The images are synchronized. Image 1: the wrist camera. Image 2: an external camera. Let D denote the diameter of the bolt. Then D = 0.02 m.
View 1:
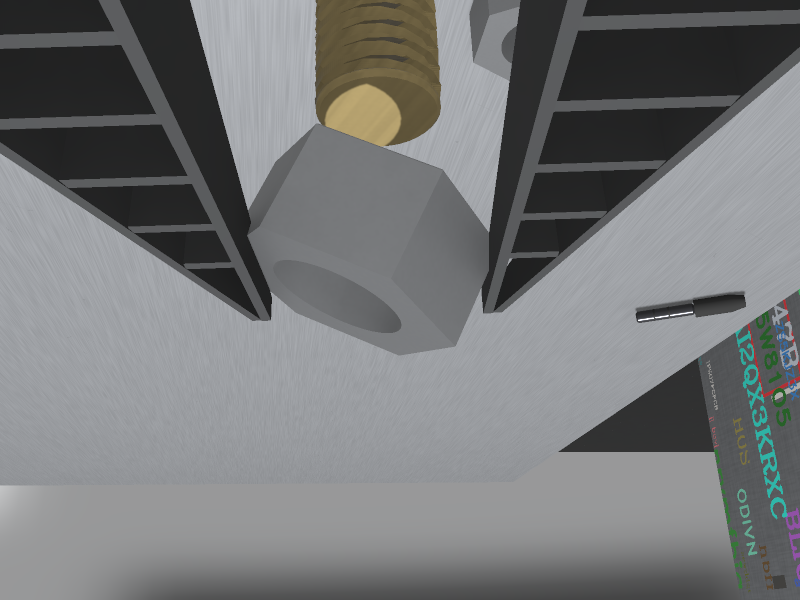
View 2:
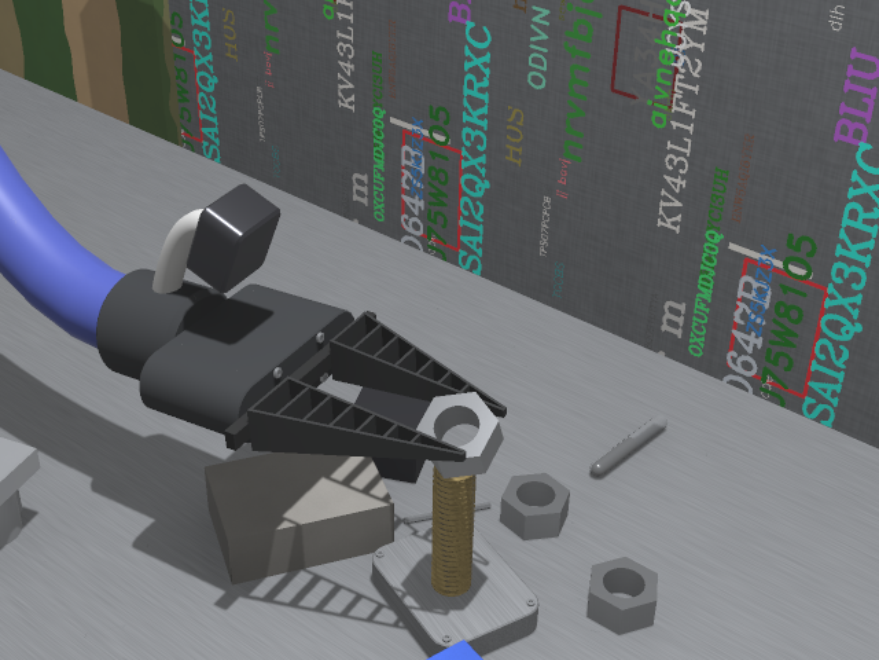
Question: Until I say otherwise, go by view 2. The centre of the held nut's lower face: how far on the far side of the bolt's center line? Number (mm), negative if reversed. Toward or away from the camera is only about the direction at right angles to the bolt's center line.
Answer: -1
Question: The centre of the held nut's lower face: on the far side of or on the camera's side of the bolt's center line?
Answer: Camera's side
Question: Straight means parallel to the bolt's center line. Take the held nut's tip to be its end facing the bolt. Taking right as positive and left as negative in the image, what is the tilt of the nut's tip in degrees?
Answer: 10°
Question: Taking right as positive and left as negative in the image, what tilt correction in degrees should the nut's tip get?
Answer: -10°
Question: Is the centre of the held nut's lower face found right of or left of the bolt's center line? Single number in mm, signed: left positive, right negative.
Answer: -3
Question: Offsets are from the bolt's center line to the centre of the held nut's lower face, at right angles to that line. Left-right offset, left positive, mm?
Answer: -3 mm
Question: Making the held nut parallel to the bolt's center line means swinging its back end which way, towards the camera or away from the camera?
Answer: Away
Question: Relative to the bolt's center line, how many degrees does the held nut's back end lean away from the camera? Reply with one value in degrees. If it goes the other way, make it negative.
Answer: -24
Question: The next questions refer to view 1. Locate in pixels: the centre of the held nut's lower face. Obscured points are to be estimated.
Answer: (385, 201)
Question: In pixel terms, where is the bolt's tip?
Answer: (378, 113)
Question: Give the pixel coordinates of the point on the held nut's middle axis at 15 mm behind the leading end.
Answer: (342, 286)
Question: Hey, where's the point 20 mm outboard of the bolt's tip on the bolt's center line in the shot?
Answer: (381, 230)
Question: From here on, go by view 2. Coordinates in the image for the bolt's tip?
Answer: (454, 465)
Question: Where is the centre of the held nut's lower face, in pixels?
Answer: (462, 444)
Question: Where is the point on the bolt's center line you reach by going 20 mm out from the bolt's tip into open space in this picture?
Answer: (456, 430)
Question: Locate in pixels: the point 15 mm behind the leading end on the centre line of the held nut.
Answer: (457, 428)
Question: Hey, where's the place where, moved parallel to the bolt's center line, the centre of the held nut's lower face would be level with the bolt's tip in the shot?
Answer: (462, 467)
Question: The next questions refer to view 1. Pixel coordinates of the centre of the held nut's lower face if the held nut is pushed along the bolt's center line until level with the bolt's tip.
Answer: (383, 126)
